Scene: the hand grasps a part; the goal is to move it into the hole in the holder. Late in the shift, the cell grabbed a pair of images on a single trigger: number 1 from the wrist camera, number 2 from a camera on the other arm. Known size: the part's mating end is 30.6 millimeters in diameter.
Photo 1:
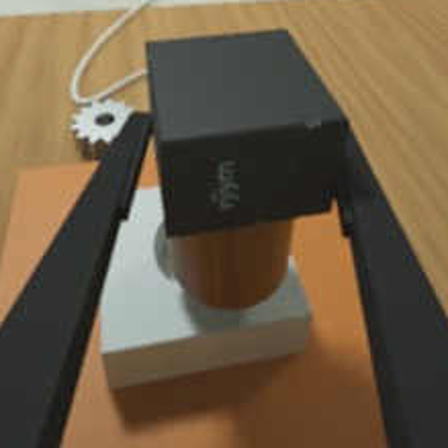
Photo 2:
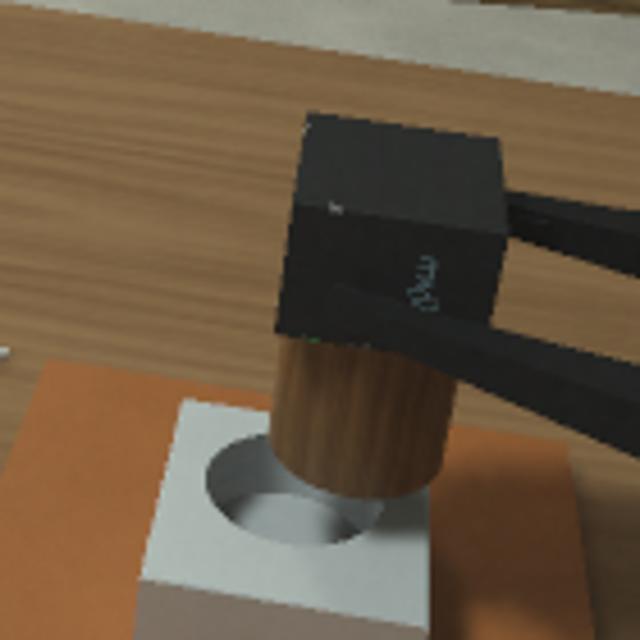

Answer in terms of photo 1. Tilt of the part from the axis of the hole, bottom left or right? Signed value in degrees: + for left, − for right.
-1

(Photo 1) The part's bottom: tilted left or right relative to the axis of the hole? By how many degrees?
1° right

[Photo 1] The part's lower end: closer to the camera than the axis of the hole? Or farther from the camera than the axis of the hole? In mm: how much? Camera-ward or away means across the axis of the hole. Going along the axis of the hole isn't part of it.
8.4 mm closer

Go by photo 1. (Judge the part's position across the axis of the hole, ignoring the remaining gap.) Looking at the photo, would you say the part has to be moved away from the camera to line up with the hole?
Yes
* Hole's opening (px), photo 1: (209, 242)
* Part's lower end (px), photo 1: (228, 250)
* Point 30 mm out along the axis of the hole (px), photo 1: (212, 165)
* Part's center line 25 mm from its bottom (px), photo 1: (230, 180)
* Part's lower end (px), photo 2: (355, 442)
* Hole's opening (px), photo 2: (293, 487)
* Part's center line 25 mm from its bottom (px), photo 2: (375, 322)
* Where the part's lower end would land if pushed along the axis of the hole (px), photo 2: (347, 486)
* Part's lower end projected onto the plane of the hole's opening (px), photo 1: (226, 272)
